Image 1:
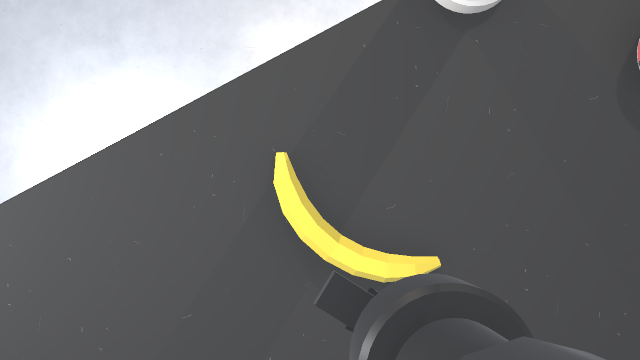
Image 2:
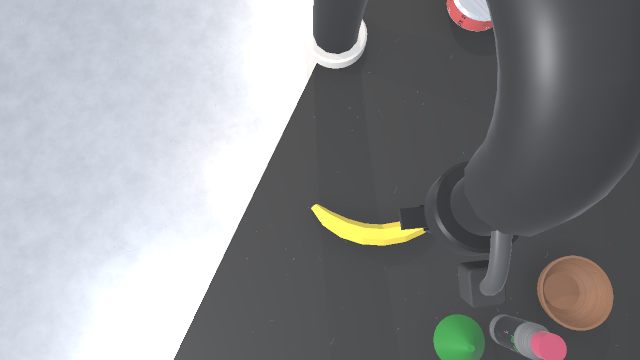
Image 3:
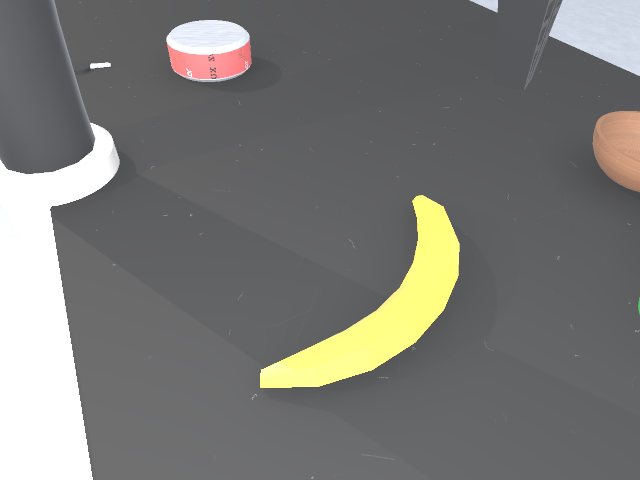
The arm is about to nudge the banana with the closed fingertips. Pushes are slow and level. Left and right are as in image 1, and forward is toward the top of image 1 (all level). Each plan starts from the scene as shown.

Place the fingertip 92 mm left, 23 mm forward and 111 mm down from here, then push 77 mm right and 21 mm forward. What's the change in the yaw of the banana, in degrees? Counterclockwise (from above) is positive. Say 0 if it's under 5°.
-14

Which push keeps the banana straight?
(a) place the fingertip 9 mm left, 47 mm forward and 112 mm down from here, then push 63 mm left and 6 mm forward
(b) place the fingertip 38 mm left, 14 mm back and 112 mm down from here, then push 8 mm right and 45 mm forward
(b)
